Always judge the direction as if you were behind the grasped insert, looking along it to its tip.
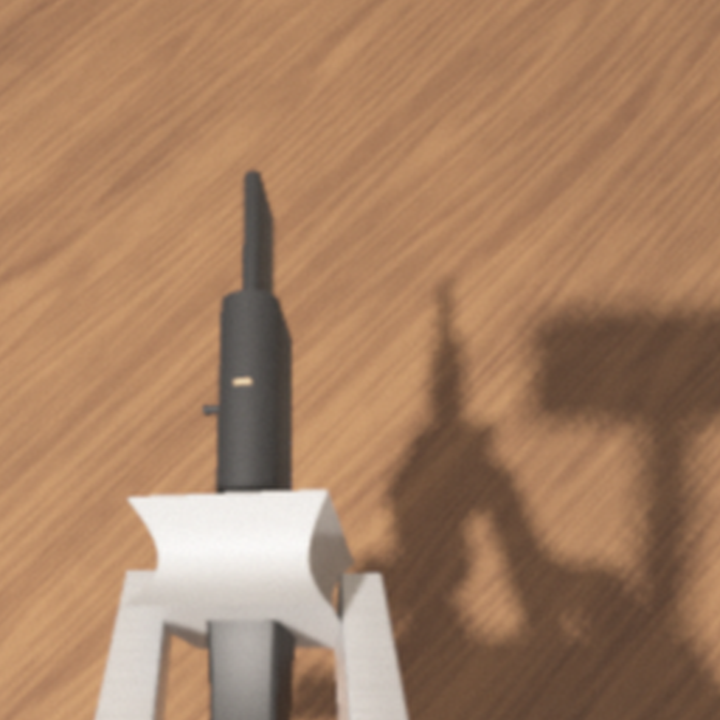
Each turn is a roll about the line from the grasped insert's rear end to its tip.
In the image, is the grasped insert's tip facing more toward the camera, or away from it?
Away

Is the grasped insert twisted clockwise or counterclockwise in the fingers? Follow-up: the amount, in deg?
Counterclockwise, 10 degrees
